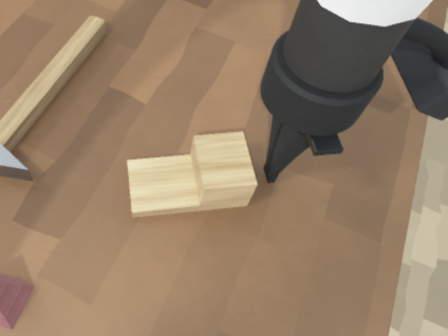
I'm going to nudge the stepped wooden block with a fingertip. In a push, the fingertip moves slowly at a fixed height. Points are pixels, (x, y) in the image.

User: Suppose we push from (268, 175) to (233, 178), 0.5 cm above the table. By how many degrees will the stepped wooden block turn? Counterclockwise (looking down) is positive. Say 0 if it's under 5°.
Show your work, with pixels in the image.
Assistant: In the image, it goes mostly left.
The center of mass is at (205, 174). Projected to the push's height, it's at (204, 181).
The push's line passes through the center of mass.
Pushing left, through the center of mass, slides it with almost no turn.
Answer: 0
